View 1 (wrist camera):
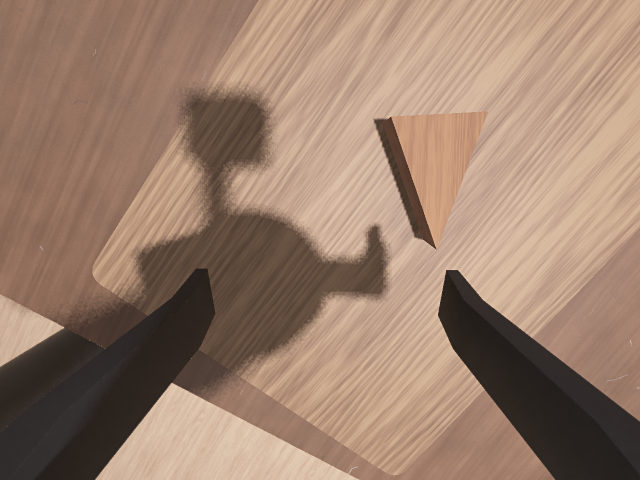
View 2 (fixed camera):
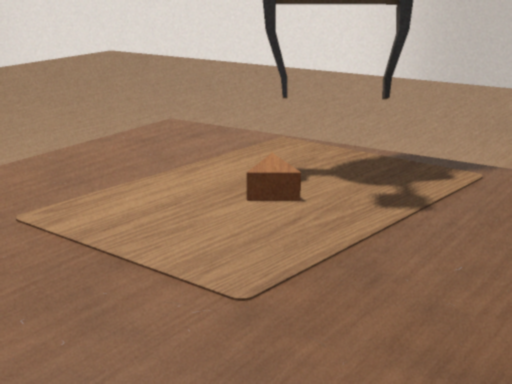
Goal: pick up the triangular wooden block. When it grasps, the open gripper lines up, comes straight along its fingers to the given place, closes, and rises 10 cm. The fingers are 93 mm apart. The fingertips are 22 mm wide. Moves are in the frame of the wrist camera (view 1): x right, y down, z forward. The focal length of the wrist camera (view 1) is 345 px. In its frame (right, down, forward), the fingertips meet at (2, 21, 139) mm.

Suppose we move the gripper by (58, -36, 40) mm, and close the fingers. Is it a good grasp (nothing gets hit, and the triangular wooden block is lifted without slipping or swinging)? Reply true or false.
false
